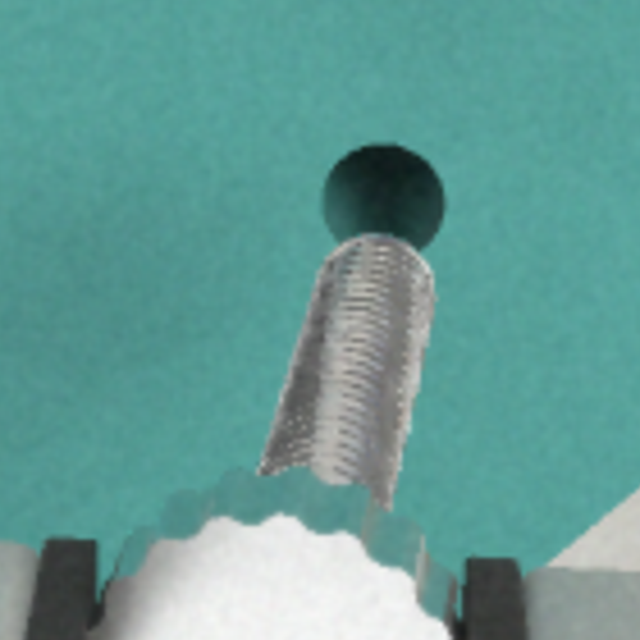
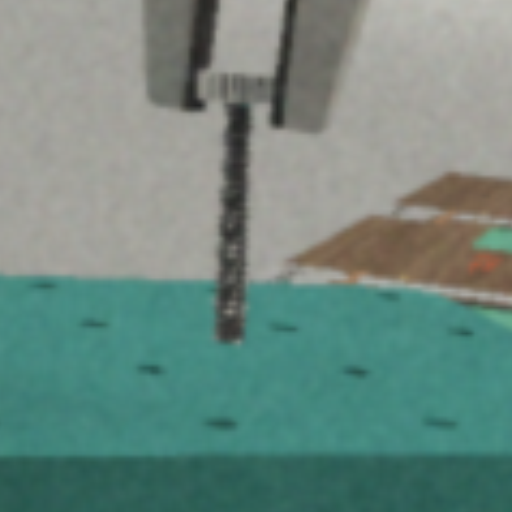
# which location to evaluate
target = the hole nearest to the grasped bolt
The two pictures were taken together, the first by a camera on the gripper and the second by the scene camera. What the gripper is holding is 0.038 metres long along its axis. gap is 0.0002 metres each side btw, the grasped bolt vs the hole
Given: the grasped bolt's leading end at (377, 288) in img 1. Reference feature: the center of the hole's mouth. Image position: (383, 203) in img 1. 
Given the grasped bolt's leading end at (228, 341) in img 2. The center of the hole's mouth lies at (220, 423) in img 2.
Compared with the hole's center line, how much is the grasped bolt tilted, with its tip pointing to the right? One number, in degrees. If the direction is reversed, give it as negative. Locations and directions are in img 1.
4

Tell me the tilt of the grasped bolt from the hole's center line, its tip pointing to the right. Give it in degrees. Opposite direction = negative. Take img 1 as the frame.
4
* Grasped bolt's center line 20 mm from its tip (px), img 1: (328, 472)
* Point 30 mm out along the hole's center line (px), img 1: (365, 461)
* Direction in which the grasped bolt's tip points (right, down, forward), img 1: [0.14, -0.18, 0.97]
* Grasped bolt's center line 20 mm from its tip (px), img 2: (235, 201)
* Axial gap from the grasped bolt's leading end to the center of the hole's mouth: 12 mm
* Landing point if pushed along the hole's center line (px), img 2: (220, 423)
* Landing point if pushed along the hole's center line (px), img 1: (383, 198)
